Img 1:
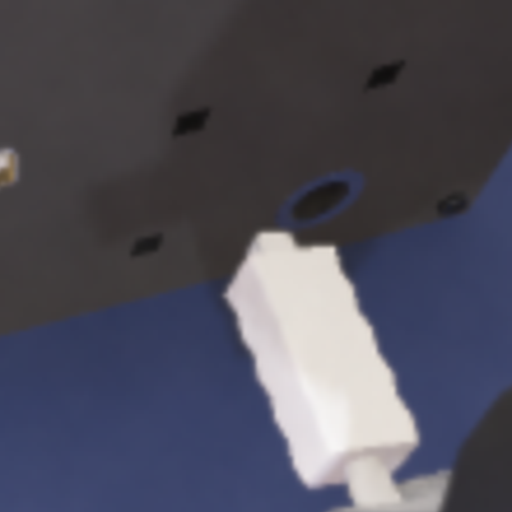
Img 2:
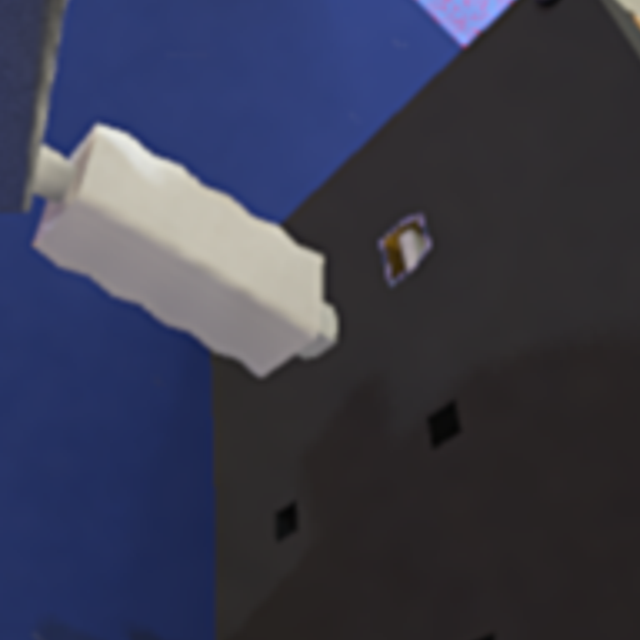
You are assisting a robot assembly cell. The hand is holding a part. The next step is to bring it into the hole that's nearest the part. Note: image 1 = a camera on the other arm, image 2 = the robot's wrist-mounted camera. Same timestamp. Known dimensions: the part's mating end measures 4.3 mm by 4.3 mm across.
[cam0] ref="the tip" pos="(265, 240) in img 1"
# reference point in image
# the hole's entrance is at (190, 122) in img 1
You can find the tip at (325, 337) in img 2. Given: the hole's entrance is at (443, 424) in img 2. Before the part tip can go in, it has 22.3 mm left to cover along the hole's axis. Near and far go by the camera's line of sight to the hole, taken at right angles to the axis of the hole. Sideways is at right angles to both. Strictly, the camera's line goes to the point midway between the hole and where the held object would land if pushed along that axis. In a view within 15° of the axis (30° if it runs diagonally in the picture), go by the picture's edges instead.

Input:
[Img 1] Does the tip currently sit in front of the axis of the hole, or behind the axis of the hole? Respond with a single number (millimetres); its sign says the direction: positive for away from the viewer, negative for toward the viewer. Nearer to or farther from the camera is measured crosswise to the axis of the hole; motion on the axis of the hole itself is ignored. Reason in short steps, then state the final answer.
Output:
Img 1: tip at (265, 240), hole at (190, 122)
Img 2: tip at (325, 337), hole at (443, 424)
Let g be the gap along the axis, d the offset away from img 1's camera, and s the offset to the right in img 1
s ≈ 0.8 mm
In img 1 it looks 17.7 mm out along the axis: 0.86 g + 0.51 d = 17.7
In img 2 it looks -2.8 mm across the axis (down is positive): 0.98 d + 0.22 s = -2.8
Solving: g = 22.4 mm, d = -3.0 mm
=> -3.0
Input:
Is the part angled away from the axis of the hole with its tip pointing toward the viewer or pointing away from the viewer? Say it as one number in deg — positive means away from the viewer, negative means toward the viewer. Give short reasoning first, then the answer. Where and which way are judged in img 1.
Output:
If it were straight, the part would be seen about 65° from end-on
It's seen about 61° from end-on
Its rear end leans 65 - 61 = 4° toward the viewer, so its tip points away from the viewer
=> 4
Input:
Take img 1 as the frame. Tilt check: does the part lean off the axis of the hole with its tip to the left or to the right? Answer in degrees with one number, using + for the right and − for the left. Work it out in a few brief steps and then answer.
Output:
Tip at (265, 240)
30 mm back along its center line: (355, 449)
If it were straight, that would be at (383, 444)
The difference has a component of 26.7 px to the left
At about 8.98 px/mm, that's 26.7 / 8.98 = 3.0 mm
Its rear end leans asin(3.0 / 30) = 6° that way, so its tip points to the right
=> 6
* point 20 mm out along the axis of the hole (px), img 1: (256, 237)
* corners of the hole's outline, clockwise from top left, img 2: (426, 417), (455, 398), (461, 432), (432, 450)
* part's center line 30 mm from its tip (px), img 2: (83, 194)
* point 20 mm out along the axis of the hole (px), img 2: (323, 365)
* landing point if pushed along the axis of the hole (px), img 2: (460, 407)
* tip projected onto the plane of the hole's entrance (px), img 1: (190, 109)
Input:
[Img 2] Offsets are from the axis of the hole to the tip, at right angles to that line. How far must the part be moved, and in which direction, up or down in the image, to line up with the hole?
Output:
2.8 mm down
